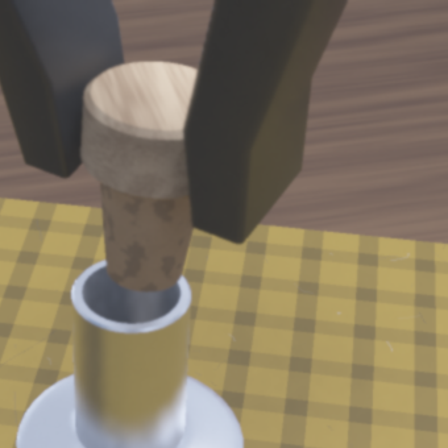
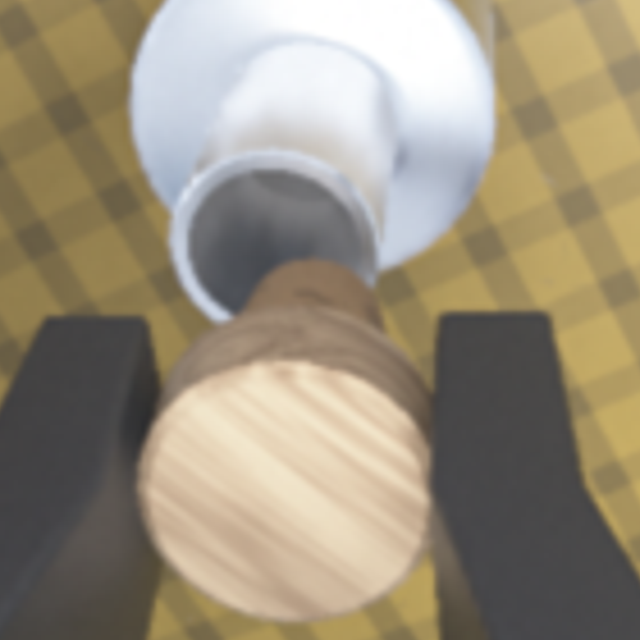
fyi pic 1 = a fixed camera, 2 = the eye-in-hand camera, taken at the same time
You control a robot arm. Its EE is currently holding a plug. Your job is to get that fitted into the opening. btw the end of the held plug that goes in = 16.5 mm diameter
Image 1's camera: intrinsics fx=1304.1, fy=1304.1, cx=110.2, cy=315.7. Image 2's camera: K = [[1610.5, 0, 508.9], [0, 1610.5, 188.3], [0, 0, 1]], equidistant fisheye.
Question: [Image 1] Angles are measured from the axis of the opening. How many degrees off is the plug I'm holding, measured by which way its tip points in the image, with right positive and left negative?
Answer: -3°
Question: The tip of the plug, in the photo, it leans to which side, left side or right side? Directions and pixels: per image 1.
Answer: left
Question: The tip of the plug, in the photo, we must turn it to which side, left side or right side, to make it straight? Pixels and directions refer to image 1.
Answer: right
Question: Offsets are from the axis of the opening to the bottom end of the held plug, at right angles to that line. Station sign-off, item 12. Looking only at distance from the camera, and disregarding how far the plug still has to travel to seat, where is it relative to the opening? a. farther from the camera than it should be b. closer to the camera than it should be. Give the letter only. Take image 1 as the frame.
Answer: b
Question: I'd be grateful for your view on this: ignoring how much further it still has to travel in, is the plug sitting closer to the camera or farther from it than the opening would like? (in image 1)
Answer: closer
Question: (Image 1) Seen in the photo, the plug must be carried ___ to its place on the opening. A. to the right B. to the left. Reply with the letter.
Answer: B
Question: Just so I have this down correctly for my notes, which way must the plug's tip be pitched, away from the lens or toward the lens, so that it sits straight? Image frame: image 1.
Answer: Away
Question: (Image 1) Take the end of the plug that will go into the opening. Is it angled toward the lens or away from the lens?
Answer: Toward the lens
